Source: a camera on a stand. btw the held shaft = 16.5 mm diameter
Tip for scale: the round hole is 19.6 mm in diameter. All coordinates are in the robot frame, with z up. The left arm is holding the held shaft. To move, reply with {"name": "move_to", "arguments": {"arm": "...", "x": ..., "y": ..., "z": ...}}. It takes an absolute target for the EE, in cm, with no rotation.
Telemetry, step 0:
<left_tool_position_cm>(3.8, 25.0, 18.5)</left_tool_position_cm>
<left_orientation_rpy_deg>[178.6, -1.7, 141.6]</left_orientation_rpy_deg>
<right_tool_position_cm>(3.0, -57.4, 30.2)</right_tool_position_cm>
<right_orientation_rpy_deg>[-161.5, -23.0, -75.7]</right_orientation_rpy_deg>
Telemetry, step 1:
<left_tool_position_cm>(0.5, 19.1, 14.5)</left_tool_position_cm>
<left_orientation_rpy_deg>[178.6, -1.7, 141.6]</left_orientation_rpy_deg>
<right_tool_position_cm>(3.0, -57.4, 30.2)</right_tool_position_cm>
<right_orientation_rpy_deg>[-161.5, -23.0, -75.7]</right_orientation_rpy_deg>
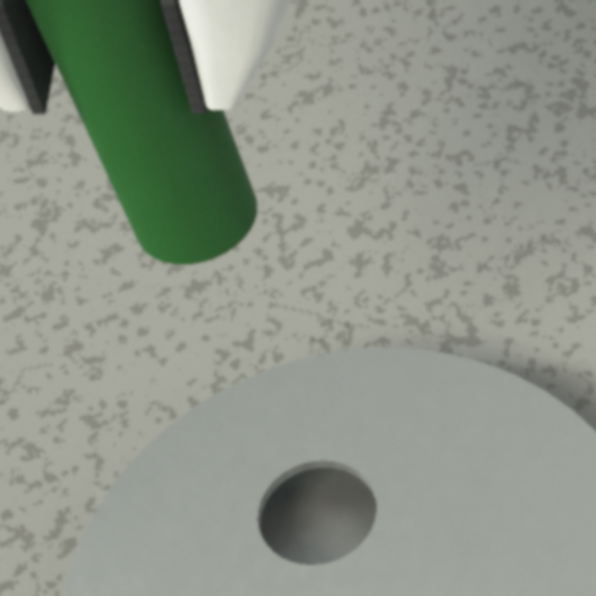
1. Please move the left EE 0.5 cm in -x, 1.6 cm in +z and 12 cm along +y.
{"name": "move_to", "arguments": {"arm": "left", "x": 0.0, "y": 31.1, "z": 16.1}}
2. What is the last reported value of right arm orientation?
[-161.5, -23.0, -75.7]
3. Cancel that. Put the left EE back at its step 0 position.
{"name": "move_to", "arguments": {"arm": "left", "x": 3.8, "y": 25.0, "z": 18.5}}
